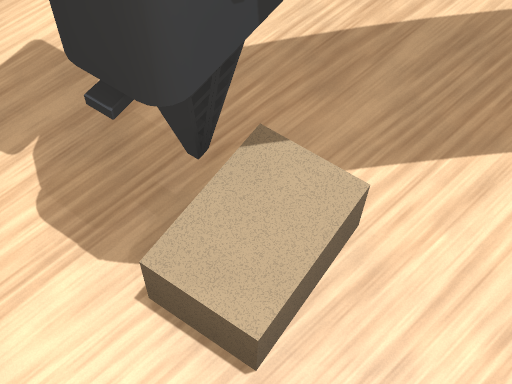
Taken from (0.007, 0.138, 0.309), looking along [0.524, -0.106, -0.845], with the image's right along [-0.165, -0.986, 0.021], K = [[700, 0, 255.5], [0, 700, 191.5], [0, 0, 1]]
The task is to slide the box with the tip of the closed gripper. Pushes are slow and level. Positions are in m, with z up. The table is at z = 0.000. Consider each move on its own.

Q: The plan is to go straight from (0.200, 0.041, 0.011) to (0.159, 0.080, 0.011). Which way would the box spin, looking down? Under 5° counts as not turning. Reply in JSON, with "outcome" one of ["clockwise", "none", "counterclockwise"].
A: {"outcome": "clockwise"}

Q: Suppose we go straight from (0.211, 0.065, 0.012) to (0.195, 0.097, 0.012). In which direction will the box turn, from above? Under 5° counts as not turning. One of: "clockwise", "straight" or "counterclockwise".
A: counterclockwise

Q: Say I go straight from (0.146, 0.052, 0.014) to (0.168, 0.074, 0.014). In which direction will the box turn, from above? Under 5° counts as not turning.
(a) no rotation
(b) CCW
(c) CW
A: b

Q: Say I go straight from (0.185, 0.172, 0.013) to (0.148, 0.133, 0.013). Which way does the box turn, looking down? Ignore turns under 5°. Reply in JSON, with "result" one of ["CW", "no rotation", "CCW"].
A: {"result": "CCW"}

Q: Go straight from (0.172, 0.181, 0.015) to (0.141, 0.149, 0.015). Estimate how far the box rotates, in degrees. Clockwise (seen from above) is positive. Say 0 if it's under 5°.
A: -15
